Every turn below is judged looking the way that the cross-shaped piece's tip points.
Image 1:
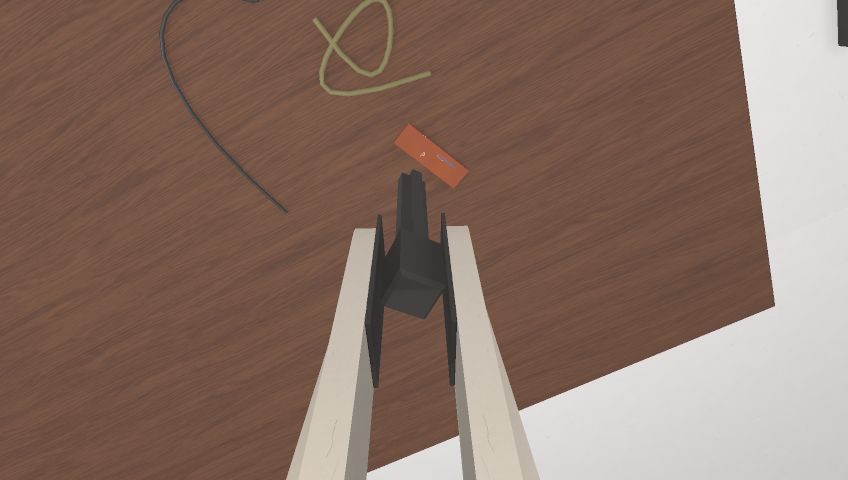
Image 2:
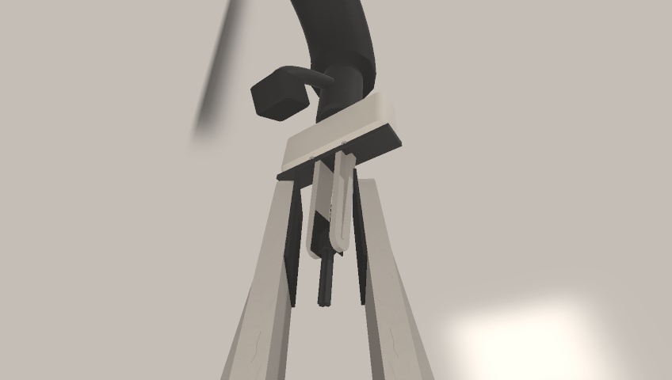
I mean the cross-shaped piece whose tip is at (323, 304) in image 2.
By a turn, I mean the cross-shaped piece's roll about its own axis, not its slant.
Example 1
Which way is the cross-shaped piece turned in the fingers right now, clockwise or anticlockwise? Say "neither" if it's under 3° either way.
Clockwise
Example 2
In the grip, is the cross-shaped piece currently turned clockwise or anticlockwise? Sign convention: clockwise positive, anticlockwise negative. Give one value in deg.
27
